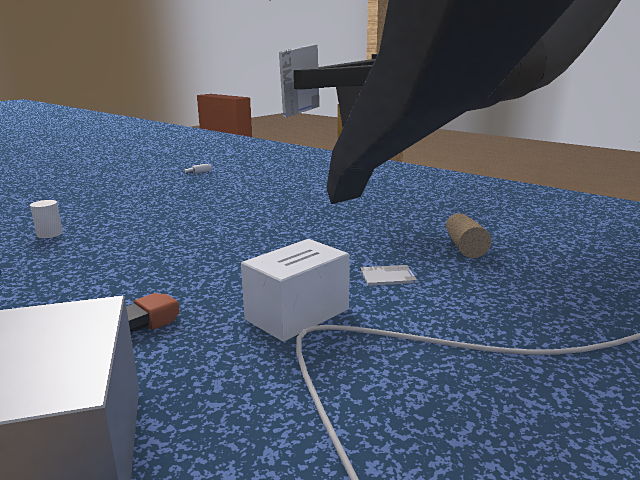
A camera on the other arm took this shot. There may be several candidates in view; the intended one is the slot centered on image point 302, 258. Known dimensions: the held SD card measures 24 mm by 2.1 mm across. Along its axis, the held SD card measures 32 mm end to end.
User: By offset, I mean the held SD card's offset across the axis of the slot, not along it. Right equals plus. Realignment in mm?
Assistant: -1.3 mm
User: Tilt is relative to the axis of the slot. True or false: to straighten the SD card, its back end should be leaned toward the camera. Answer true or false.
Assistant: false
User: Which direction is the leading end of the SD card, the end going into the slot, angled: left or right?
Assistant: right
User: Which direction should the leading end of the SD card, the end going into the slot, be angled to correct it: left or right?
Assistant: left
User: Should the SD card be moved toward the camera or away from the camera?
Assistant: toward the camera
